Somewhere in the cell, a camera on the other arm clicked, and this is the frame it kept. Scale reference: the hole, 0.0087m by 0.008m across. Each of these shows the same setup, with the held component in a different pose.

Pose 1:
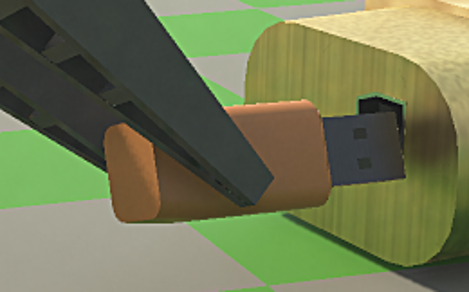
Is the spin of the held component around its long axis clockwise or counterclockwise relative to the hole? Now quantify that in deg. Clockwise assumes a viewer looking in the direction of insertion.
counterclockwise, 22°
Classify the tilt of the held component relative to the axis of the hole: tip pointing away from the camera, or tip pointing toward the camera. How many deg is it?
away, 1°
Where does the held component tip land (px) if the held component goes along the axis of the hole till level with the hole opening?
(397, 145)
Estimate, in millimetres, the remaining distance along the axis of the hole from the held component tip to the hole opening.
2.3 mm

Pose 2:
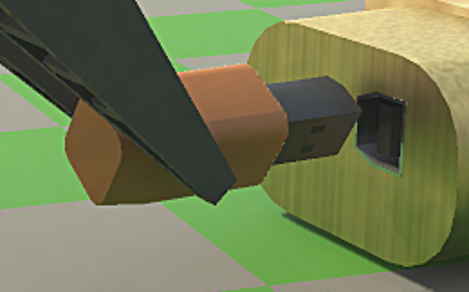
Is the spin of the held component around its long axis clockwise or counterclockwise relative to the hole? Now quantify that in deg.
clockwise, 32°
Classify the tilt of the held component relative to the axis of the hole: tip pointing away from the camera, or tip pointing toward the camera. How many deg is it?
0°
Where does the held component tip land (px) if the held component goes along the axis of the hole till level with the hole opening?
(355, 108)
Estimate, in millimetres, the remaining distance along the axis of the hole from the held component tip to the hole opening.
3.0 mm

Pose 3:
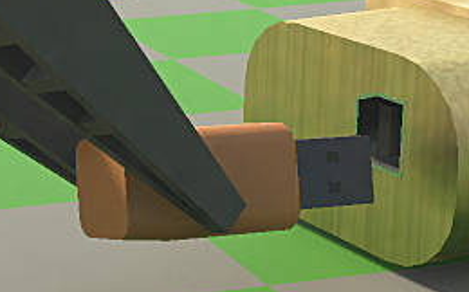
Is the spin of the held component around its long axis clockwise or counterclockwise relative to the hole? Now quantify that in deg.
counterclockwise, 16°
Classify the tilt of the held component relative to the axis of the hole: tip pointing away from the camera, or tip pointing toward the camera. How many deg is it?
away, 2°
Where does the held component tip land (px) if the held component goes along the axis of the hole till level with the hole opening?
(397, 161)
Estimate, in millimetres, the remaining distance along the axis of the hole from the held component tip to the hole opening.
6.5 mm

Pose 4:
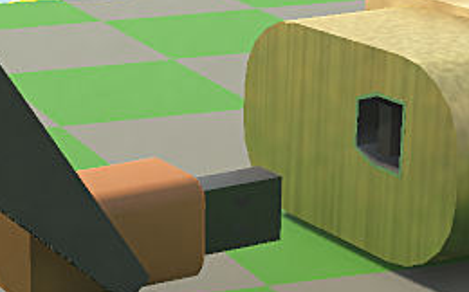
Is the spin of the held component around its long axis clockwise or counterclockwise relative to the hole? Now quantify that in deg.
0°
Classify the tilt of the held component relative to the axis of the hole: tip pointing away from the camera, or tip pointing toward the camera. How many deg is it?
0°
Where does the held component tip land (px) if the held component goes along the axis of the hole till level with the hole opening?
(376, 180)
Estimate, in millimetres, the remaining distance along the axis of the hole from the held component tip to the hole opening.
16.4 mm

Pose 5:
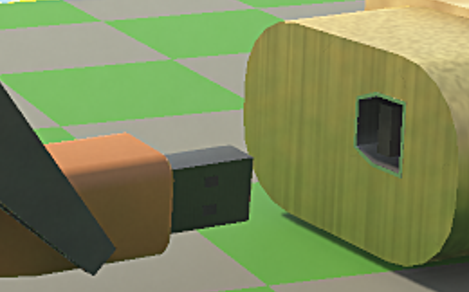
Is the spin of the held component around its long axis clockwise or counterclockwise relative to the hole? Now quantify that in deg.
clockwise, 3°
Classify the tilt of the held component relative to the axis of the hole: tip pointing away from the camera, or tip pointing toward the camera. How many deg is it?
0°
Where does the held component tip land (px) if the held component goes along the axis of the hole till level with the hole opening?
(377, 155)
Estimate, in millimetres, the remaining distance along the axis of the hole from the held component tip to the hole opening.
20.7 mm

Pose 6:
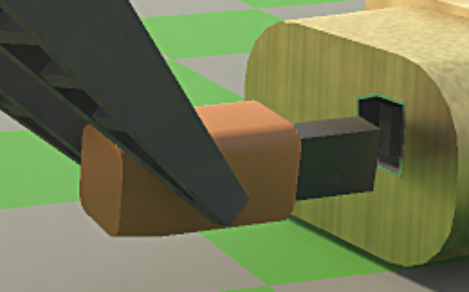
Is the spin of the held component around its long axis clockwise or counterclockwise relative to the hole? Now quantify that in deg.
clockwise, 6°
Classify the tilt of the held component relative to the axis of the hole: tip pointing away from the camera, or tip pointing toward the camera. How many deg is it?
toward, 4°
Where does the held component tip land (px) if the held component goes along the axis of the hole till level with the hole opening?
(387, 144)
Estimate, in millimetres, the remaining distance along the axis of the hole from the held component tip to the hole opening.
3.9 mm

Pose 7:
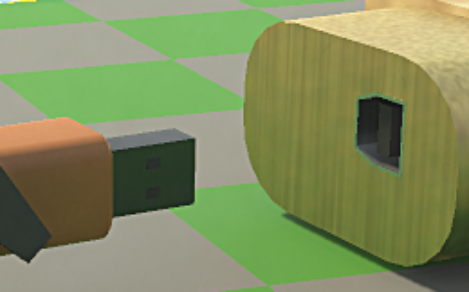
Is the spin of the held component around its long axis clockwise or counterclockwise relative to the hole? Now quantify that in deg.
0°
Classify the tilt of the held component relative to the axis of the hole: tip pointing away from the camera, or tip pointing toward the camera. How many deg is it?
0°
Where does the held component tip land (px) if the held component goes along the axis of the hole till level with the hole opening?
(379, 131)
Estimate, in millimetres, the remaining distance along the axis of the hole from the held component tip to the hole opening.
28.3 mm

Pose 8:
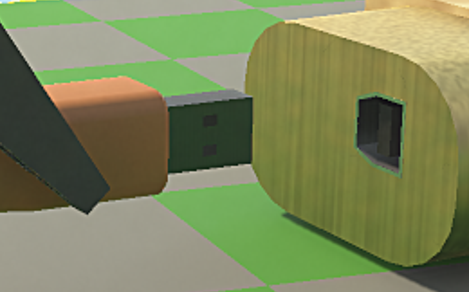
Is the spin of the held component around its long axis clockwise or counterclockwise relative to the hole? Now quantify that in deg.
counterclockwise, 2°
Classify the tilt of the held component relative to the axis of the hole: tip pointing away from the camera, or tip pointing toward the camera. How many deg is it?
toward, 4°
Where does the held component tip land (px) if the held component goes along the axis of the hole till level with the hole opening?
(379, 101)
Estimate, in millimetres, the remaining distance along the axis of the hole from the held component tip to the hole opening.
20.3 mm
